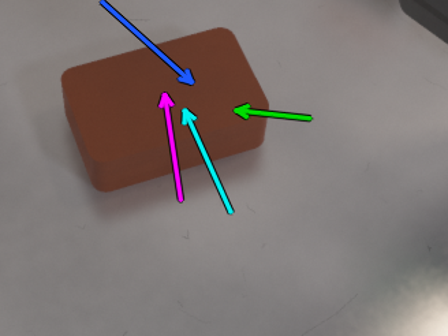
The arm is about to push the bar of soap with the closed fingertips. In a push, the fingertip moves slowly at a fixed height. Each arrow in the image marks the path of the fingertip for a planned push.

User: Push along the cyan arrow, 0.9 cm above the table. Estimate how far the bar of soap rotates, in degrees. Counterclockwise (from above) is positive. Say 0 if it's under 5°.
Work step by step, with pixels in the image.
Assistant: The push goes from [230, 211] to [184, 110].
In the image, it goes mostly up.
The center of mass is at [164, 108]. Projected to the push's height, it's at [163, 112].
The push's line passes right of the center of mass.
Pushing up, right of the center of mass, turns it counterclockwise.
Answer: 24
